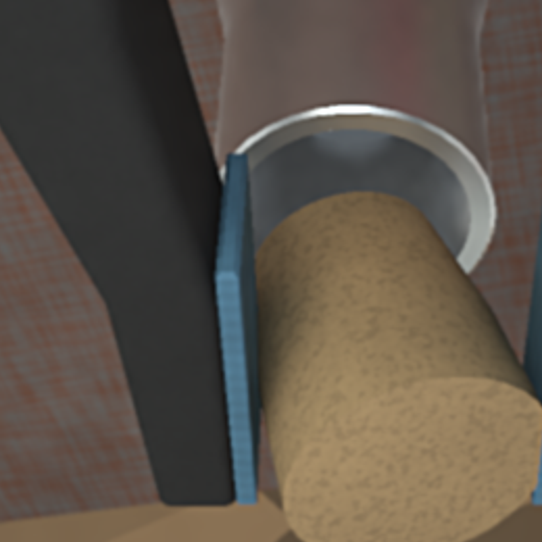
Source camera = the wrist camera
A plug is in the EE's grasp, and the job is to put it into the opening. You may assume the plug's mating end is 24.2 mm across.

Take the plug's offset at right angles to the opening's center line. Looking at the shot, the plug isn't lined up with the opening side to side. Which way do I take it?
Right
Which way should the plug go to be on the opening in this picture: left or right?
right
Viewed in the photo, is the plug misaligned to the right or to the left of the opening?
Left
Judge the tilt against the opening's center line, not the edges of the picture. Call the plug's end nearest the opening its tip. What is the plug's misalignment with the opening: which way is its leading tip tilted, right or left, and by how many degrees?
Left, 14 degrees
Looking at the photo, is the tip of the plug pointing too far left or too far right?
It's pointing too far left.
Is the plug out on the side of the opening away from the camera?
Yes
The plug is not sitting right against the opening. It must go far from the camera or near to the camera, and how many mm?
Near to the camera, by 1.0 mm.
